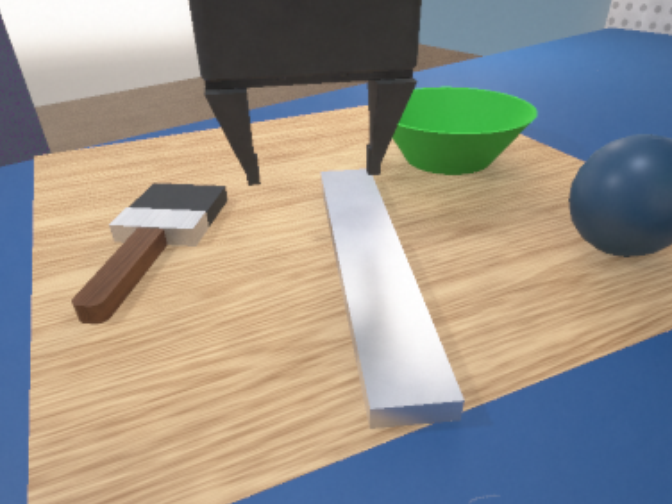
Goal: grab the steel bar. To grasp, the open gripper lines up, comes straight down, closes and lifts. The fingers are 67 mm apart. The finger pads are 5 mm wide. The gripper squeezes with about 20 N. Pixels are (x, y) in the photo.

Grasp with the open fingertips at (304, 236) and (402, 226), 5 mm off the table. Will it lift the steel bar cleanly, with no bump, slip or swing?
No
